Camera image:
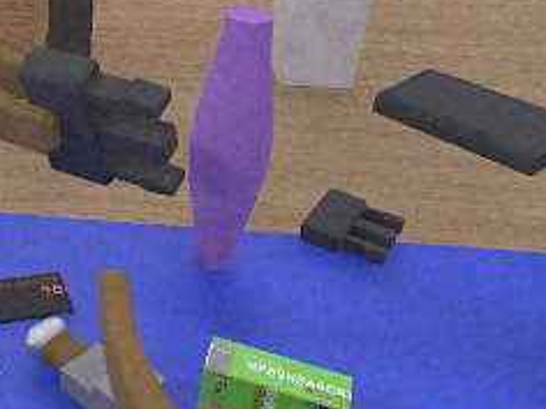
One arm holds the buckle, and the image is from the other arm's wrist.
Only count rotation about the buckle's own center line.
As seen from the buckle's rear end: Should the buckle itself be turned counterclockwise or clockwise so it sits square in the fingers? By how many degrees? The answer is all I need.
counterclockwise, 18°
